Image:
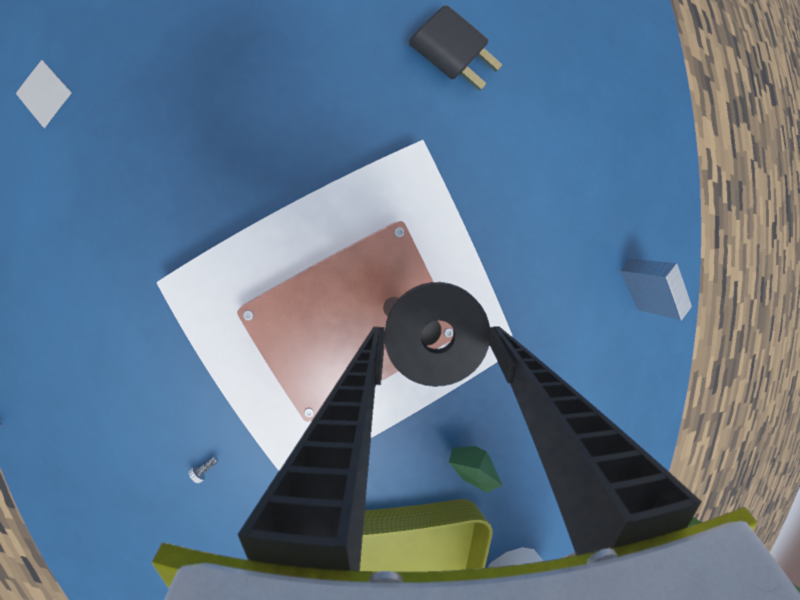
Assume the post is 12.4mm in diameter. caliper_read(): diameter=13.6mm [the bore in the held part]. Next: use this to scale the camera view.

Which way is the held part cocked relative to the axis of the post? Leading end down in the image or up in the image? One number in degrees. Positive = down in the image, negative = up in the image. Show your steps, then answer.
Leading end at (436, 332)
10 mm back along its center line: (439, 339)
If it were straight, that would be at (445, 338)
The difference has a component of 1.1 px down in the image
At about 2.52 px/mm, that's 1.1 / 2.52 = 0.4 mm
Its rear end leans asin(0.4 / 10) = 2° that way, so its leading end points up in the image
=> -2
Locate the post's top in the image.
(427, 331)
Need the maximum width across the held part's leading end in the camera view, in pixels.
103
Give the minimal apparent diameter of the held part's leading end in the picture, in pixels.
98
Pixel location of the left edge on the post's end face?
(413, 332)
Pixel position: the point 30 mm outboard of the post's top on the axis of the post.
(454, 350)
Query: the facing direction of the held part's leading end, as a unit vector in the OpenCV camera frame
[0.00, -0.18, 0.98]
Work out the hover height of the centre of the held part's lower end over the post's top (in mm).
5.4
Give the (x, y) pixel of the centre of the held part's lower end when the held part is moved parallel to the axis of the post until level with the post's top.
(432, 329)
